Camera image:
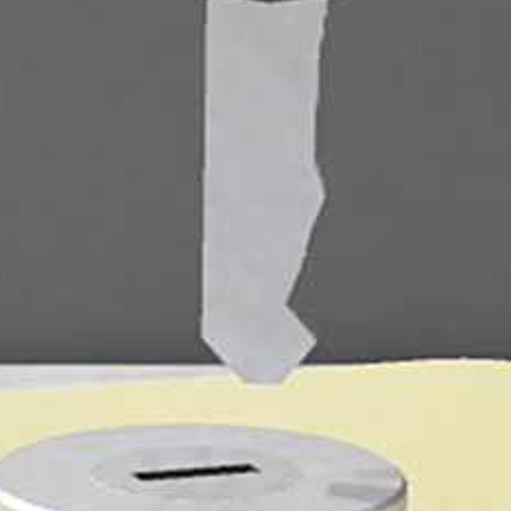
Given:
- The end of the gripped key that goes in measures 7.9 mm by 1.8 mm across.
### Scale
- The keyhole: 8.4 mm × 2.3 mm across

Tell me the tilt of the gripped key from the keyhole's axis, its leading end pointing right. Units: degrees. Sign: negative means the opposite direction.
0
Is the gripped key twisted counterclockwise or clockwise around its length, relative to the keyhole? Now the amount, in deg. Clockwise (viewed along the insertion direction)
clockwise, 26 degrees
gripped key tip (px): [263, 381]
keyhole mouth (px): [196, 473]
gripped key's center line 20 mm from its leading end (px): [268, 76]
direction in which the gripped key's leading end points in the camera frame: [-0.01, 0.99, 0.15]
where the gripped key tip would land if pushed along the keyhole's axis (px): [261, 473]
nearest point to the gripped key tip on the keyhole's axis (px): [197, 381]
